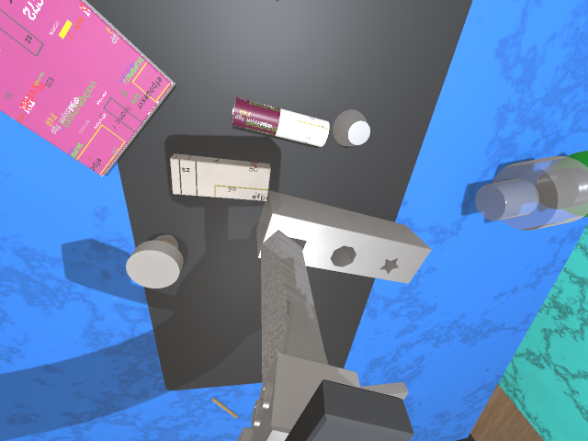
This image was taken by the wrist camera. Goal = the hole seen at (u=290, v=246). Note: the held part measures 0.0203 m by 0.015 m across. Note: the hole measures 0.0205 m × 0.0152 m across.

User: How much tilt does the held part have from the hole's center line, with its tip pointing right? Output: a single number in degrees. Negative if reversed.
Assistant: 2.8
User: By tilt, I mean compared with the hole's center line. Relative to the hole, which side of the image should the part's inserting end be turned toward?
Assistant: Left
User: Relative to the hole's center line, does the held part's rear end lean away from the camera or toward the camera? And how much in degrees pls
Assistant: away, 4.1°
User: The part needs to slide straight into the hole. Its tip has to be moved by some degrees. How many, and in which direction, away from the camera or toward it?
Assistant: 4.1 degrees, away from the camera.
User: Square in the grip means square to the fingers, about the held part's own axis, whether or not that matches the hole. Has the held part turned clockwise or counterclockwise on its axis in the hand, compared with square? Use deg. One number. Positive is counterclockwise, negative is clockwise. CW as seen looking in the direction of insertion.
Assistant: -27.4
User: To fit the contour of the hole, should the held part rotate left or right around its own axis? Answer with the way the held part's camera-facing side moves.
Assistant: left
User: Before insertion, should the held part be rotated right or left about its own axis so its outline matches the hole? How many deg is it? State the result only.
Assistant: left, 27.3°
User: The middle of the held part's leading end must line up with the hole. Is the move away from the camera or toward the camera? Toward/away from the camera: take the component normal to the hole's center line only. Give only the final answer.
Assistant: away
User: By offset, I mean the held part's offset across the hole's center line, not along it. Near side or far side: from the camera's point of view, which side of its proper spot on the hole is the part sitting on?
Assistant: Near side
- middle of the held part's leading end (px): (281, 245)
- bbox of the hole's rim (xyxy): [274, 235, 306, 256]
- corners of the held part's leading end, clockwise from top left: (260, 244), (278, 229), (301, 247), (284, 261)
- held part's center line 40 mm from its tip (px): (287, 299)
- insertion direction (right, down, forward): [-0.15, -0.48, 0.86]
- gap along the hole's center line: 27 mm
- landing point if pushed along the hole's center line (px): (277, 223)
